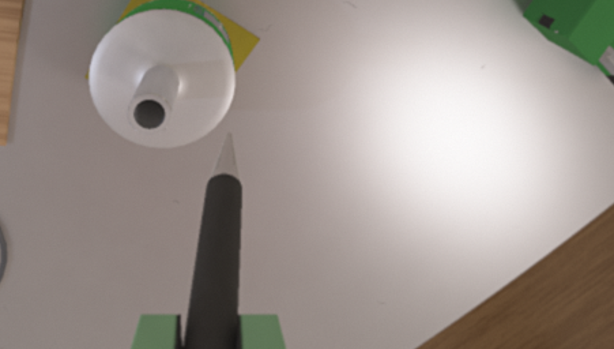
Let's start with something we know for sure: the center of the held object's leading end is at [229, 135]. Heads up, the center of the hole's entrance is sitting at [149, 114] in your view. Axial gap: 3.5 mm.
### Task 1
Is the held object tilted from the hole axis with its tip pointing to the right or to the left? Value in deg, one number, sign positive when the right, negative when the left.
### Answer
3

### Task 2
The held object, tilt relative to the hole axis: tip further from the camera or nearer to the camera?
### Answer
Nearer

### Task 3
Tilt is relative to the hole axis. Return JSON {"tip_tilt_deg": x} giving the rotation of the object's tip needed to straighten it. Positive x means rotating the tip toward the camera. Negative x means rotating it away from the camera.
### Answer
{"tip_tilt_deg": -2}

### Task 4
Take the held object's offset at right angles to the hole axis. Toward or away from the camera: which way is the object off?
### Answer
Away from the camera

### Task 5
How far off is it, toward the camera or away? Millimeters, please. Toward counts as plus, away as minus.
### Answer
-2.6 mm

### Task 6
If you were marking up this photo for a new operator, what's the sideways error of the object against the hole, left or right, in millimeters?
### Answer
Right, 27.9 mm
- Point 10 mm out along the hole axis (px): [146, 123]
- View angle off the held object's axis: 22°
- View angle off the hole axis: 19°
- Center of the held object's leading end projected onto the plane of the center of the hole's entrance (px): [229, 131]
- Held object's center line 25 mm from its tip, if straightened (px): [230, 163]
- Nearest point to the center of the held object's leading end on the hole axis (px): [148, 117]
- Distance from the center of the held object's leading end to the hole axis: 28.0 mm
